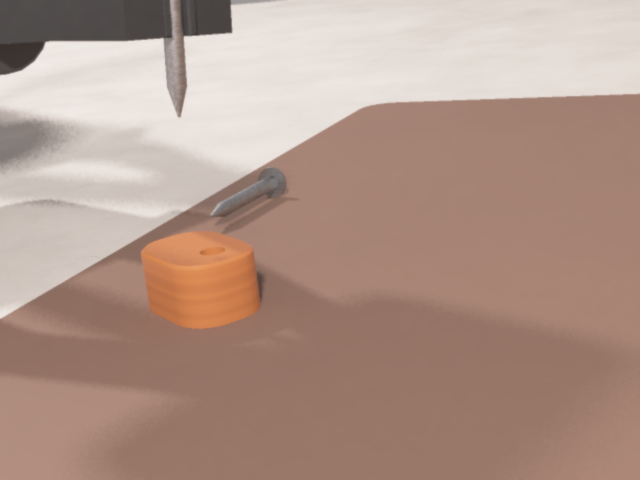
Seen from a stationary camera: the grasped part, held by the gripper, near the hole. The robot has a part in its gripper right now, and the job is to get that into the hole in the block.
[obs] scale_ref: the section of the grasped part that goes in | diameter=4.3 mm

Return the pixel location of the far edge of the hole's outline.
(211, 247)
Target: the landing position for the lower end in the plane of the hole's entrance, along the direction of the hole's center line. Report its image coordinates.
(198, 249)
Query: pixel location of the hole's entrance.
(212, 251)
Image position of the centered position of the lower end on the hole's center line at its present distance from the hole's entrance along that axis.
(193, 117)
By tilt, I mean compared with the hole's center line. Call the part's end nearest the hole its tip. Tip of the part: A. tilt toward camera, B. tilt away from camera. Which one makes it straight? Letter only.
B
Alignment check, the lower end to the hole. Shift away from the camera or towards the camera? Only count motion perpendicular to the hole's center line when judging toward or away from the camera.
Towards
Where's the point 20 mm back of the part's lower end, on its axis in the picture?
(172, 20)
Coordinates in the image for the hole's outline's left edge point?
(199, 253)
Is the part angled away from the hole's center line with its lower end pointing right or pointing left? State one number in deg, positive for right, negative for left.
-4
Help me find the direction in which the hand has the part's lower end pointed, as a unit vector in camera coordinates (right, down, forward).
[0.04, 0.97, 0.23]
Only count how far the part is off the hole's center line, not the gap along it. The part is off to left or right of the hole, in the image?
Left
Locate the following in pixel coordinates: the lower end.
(179, 117)
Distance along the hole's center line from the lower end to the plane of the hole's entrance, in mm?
29.5 mm
